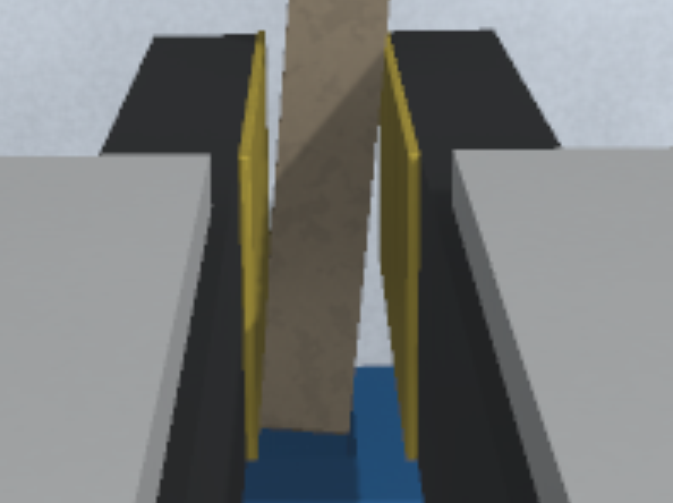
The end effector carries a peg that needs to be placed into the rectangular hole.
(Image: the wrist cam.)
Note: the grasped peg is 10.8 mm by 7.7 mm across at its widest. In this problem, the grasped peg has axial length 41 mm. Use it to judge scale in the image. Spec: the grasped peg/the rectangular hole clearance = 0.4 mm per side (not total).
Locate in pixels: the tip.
(302, 406)
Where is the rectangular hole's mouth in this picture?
(298, 423)
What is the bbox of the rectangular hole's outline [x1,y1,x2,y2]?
[246, 395, 349, 454]
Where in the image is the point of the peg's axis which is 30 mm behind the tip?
(330, 70)
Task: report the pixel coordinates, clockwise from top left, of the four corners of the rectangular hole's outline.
(251, 396), (345, 395), (349, 453), (246, 454)
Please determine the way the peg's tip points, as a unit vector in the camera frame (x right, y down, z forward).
[-0.06, 0.95, 0.31]
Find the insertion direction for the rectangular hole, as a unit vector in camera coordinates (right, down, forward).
[0.03, 0.95, 0.31]
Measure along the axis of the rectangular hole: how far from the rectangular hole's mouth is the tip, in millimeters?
1.7 mm
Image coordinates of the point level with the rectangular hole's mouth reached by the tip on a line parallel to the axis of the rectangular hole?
(302, 424)
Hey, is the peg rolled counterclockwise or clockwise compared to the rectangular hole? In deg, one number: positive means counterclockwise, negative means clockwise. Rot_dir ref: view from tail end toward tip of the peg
0
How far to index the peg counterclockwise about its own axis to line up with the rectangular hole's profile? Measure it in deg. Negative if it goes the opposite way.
0
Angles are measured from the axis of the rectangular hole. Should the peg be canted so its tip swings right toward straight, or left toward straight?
Right
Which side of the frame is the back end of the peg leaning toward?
Right
